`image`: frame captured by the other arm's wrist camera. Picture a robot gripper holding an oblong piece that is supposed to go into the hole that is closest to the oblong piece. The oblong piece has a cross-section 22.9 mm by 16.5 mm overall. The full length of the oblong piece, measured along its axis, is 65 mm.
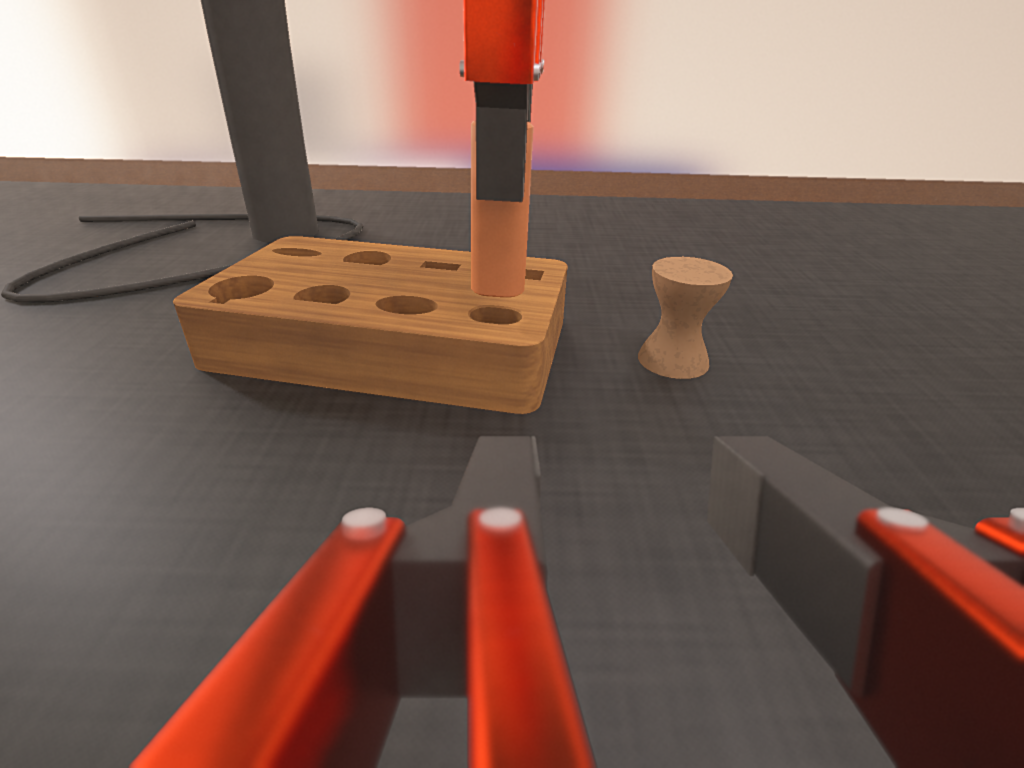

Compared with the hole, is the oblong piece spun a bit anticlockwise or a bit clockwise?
anticlockwise
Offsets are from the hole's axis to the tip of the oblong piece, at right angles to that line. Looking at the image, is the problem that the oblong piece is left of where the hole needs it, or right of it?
It's right of it.
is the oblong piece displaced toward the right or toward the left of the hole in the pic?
toward the right
